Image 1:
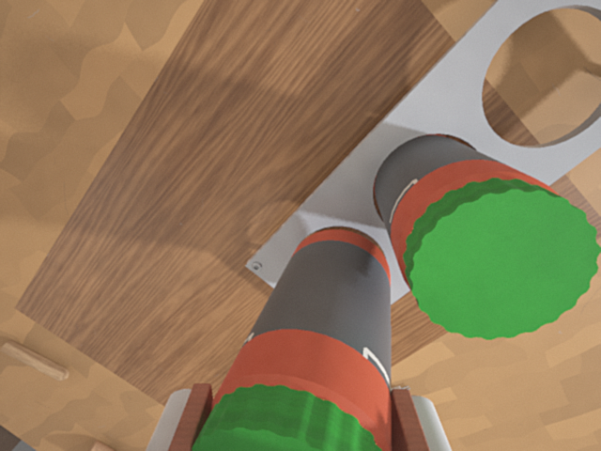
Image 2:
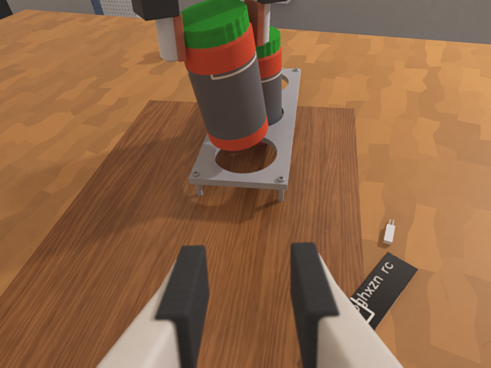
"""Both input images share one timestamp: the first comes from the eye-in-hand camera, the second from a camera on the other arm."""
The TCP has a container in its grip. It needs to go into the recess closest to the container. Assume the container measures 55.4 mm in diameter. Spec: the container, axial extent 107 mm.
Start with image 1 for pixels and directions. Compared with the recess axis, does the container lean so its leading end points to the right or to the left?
right

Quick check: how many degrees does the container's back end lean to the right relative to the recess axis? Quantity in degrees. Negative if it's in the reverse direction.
-8

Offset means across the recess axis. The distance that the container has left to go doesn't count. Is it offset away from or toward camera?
Toward

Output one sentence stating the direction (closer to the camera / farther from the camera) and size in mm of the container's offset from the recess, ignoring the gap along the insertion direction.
The container is 9.3 mm closer to the camera.

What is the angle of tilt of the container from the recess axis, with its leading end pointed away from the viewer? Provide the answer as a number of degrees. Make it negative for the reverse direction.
-1

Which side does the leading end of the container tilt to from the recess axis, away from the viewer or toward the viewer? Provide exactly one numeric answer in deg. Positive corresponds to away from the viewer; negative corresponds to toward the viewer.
-1

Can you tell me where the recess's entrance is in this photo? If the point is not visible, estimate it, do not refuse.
(338, 269)

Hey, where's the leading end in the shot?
(339, 272)

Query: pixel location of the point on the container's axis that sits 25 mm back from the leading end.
(331, 300)

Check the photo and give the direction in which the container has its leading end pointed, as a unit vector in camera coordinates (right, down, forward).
[0.25, -0.41, 0.88]

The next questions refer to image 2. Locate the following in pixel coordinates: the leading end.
(238, 131)

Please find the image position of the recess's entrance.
(245, 152)

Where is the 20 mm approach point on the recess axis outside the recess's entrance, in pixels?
(243, 135)

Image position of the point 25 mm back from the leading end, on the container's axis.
(233, 109)

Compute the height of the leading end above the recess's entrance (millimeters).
18.7

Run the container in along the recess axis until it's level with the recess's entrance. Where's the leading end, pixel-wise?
(240, 147)

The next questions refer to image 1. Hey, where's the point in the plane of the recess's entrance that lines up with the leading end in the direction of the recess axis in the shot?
(338, 256)

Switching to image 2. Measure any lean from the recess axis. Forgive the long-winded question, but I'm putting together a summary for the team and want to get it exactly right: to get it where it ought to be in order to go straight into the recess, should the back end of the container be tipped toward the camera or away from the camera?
Away

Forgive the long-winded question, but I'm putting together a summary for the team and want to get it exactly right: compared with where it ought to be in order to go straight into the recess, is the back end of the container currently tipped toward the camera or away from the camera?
Toward
